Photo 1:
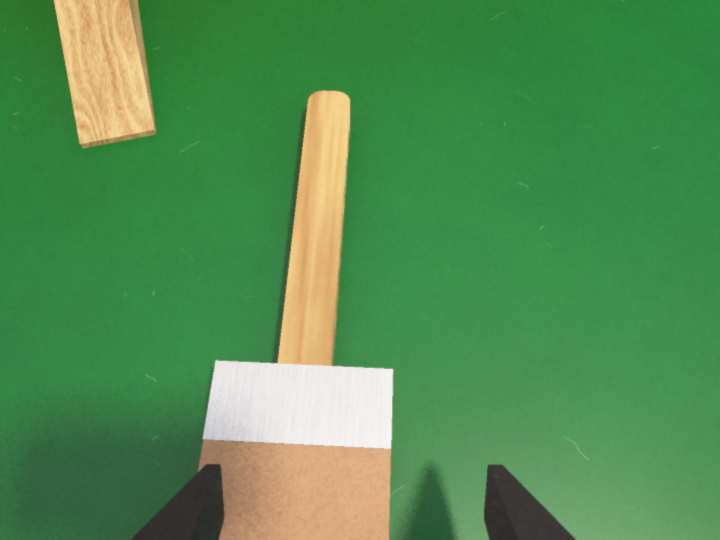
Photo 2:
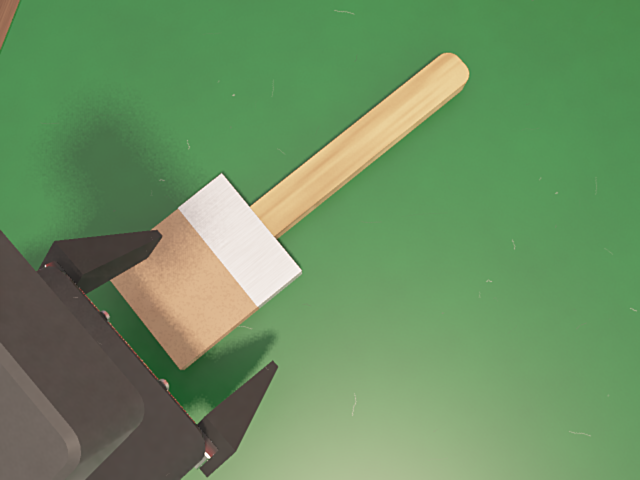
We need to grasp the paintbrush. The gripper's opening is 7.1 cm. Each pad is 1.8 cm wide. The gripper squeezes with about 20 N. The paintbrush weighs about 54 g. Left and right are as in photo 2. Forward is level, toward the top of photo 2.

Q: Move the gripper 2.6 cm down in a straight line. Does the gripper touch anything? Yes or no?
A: Yes
